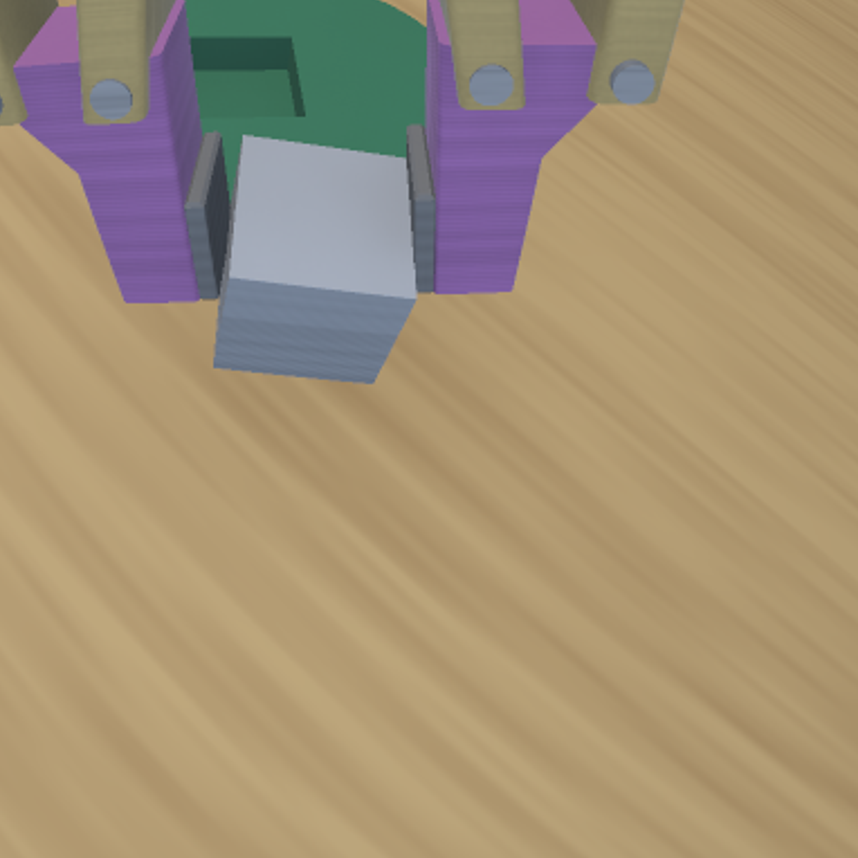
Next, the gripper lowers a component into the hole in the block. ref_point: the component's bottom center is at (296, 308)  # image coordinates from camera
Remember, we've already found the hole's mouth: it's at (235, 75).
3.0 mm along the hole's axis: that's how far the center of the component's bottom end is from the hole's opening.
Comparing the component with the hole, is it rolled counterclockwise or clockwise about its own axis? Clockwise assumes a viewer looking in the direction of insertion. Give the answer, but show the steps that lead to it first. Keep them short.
Across its bottom, its midline runs from (219, 299) to (371, 316)
Matched to the hole, that would run from (218, 308) to (370, 306)
So it's rolled about 8° clockwise
Answer: Clockwise

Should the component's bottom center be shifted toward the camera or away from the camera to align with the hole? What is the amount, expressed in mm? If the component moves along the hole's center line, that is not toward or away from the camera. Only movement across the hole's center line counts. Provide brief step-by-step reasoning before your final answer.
Bottom at (296, 308), hole at (235, 75)
Gap along the axis ≈ 3.0 mm
Pushed straight in, it lands at (294, 320)
Its miss has a component of 237.8 px toward the camera
Scale that way ≈ 4.4 px/mm
Offset = 237.8 / 4.4 = 54.0 mm
Answer: Away, 54.0 mm

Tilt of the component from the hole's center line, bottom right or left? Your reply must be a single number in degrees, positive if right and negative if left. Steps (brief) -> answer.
Bottom at (296, 308)
20 mm back along its center line: (322, 223)
If it were straight, that would be at (308, 213)
The difference has a component of 13.7 px right
At about 8.04 px/mm, that's 13.7 / 8.04 = 1.7 mm
Its top leans asin(1.7 / 20) = 5° that way, so its bottom points left
Answer: -5

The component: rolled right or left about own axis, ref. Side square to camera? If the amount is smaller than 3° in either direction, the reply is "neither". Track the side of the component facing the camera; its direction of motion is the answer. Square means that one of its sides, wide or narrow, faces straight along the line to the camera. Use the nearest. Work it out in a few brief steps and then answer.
Across its bottom, its midline runs from (219, 299) to (371, 316)
Square to the camera, that would run from (222, 284) to (370, 330)
So it's rolled about 13° right
Answer: Right
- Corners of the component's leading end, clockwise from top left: (225, 236), (370, 254), (373, 384), (212, 368)
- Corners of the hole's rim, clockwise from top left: (171, 37), (291, 36), (305, 116), (172, 119)
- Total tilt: 6°
